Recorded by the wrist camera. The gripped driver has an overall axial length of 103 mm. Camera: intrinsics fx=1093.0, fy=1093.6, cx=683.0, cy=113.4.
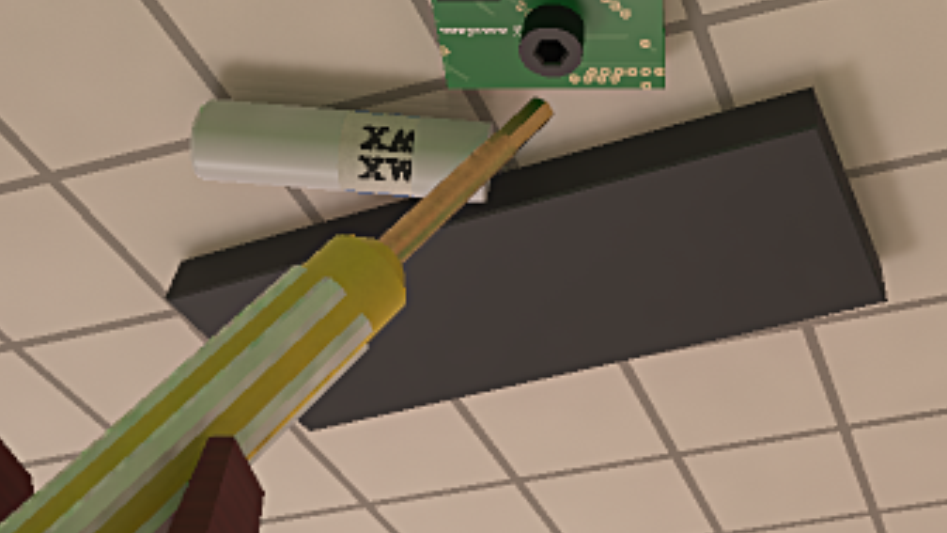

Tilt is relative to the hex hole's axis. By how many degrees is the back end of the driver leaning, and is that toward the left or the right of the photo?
30°, toward the left.
